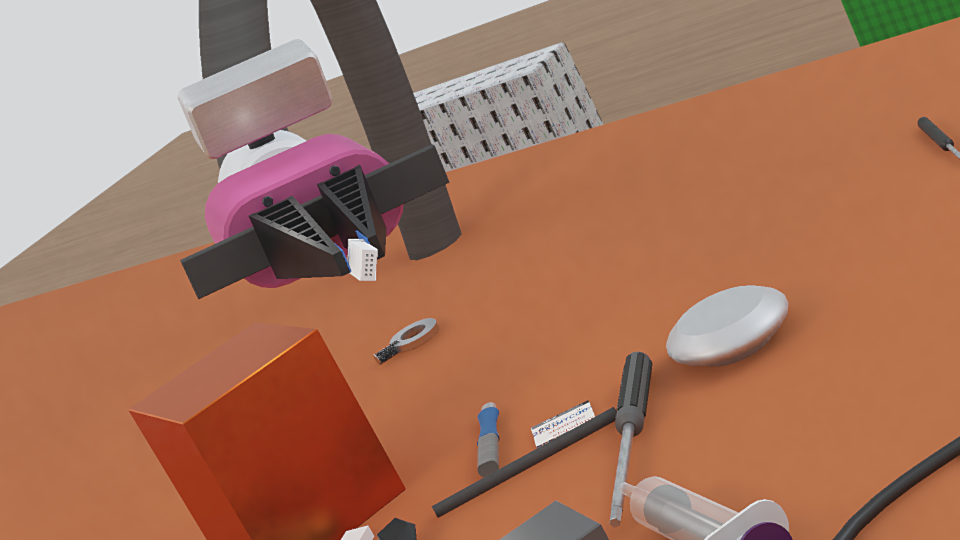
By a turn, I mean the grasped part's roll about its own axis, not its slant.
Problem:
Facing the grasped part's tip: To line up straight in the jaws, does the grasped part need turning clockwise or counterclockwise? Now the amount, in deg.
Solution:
Counterclockwise, 27°
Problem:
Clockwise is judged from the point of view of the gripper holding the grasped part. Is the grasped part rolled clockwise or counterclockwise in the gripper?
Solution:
Counterclockwise
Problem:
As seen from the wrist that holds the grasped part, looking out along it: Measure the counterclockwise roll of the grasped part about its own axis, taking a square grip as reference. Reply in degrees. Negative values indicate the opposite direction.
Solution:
+27
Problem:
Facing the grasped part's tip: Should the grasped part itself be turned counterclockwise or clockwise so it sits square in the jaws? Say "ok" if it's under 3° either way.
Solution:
Counterclockwise
